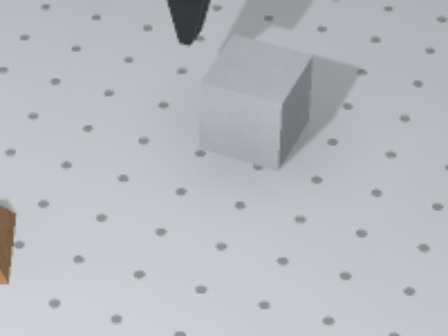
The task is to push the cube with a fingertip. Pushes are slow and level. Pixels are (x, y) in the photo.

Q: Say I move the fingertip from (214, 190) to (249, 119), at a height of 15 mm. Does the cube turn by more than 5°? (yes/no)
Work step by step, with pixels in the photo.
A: In the photo, it goes mostly up.
The center of mass is at (255, 102). Projected to the push's height, it's at (255, 107).
The push's line passes through the center of mass.
Pushing up, through the center of mass, slides it with almost no turn.
Answer: no
